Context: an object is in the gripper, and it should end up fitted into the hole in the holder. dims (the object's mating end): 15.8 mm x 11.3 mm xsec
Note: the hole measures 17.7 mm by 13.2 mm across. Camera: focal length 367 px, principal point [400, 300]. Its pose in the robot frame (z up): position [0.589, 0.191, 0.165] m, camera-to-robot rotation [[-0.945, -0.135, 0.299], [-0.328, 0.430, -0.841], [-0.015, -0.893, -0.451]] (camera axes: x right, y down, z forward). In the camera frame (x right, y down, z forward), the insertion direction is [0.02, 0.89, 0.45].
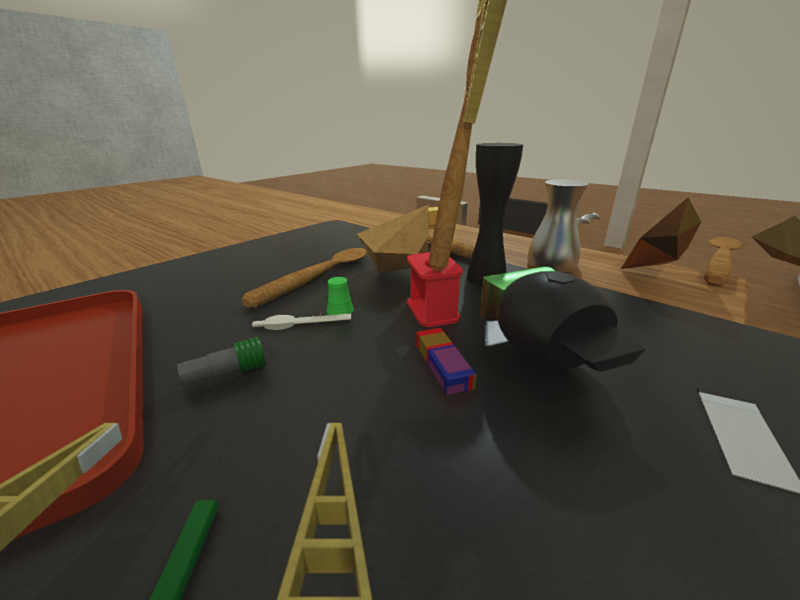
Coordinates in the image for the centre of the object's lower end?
[436, 268]
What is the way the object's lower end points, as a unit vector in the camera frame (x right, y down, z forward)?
[-0.14, 0.90, 0.41]
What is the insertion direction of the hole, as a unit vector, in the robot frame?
[0.00, 0.00, -1.00]
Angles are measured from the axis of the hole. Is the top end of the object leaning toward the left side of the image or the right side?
Right side
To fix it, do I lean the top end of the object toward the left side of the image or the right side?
Left side
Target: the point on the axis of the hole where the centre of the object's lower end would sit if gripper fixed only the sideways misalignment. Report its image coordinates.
[435, 261]
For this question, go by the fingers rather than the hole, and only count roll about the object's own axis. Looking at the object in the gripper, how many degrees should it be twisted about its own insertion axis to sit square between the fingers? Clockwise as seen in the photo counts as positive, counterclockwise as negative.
12°
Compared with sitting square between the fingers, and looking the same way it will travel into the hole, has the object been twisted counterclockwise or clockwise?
counterclockwise
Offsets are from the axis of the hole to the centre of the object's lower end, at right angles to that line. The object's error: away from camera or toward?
Toward the camera.
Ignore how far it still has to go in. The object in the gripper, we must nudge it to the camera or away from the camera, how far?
Away from the camera, 13 mm.
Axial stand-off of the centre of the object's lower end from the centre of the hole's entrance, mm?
2 mm
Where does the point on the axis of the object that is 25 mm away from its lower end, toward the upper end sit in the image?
[444, 231]
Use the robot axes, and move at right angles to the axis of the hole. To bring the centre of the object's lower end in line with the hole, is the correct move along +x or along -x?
+x
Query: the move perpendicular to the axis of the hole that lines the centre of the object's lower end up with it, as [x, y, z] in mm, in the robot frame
[4.3, -12.0, 0.0]
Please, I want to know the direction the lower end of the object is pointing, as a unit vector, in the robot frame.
[0.14, 0.09, -0.99]
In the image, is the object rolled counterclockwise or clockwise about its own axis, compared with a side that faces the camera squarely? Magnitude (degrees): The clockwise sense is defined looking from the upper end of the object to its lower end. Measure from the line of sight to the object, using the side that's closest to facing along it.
19° counterclockwise
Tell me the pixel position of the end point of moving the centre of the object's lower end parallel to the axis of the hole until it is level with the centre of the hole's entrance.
[436, 270]
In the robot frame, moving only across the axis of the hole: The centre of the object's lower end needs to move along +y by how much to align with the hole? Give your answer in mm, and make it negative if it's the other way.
-12
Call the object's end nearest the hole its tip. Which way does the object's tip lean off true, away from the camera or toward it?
Toward
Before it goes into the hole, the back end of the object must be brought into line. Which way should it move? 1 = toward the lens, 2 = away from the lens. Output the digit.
1
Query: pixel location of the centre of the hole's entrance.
[434, 263]
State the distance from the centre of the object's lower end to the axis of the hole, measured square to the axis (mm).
13
